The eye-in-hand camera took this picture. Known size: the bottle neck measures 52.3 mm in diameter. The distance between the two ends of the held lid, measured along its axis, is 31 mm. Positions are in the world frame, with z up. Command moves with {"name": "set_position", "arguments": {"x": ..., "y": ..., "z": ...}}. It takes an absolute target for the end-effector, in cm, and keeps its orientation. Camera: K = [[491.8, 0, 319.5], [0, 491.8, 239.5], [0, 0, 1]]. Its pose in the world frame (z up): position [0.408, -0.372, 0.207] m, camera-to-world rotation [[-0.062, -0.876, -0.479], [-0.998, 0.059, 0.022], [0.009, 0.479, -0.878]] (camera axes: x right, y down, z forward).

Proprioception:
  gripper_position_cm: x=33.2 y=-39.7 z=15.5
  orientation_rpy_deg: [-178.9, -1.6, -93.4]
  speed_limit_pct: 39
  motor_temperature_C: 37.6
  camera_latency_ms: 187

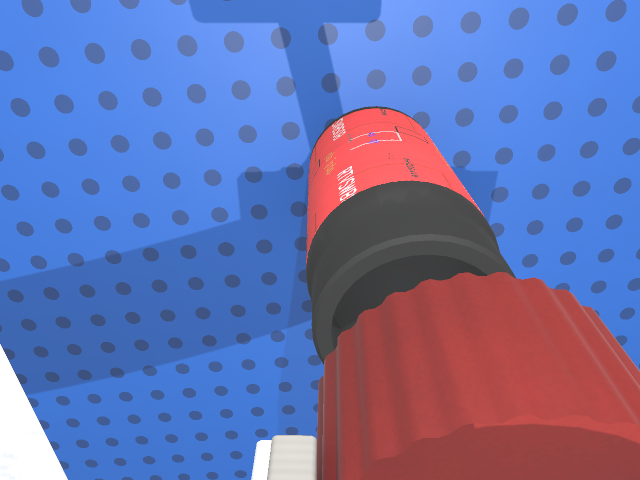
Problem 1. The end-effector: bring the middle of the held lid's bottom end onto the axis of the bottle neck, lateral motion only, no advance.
{"name": "set_position", "arguments": {"x": 33.1, "y": -39.2, "z": 15.5}}
